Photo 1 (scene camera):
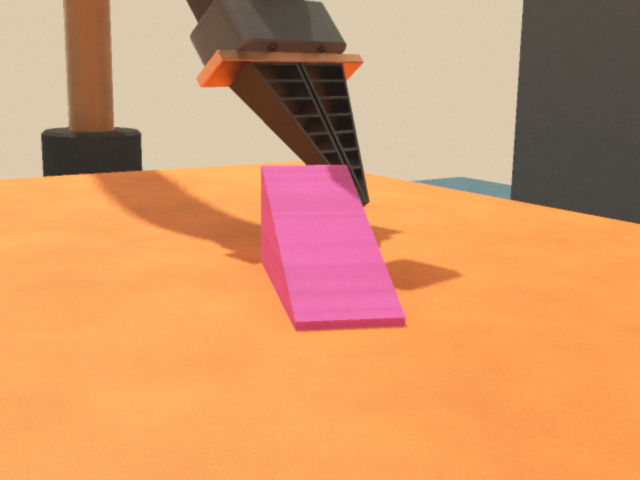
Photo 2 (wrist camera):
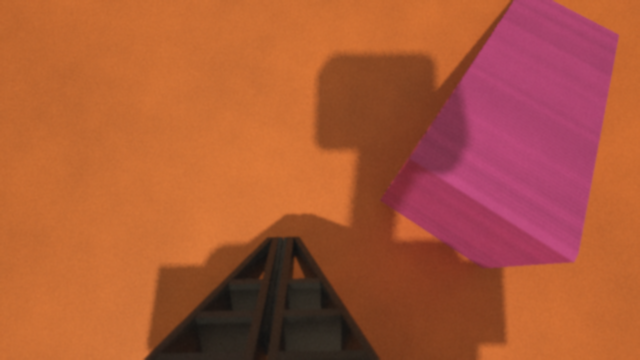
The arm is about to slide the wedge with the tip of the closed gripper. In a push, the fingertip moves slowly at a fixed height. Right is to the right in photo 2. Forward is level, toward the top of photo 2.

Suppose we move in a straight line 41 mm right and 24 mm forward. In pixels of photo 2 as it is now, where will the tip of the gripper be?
[434, 157]

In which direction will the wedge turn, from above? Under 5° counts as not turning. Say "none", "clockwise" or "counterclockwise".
none
